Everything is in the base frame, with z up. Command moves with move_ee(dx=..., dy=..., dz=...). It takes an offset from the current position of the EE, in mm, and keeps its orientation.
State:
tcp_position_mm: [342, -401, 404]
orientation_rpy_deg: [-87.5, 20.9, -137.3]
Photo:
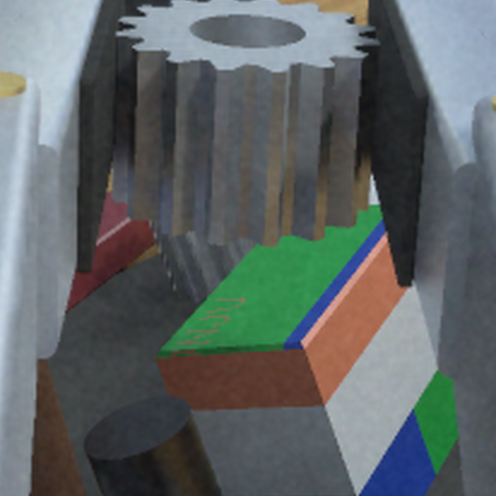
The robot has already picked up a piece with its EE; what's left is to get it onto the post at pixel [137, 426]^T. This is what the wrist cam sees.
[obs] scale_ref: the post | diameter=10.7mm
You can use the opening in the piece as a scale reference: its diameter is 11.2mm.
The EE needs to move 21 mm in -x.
move_ee(dx=-21, dy=0, dz=0)

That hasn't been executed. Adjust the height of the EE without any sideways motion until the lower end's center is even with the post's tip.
move_ee(dx=0, dy=0, dz=-14)
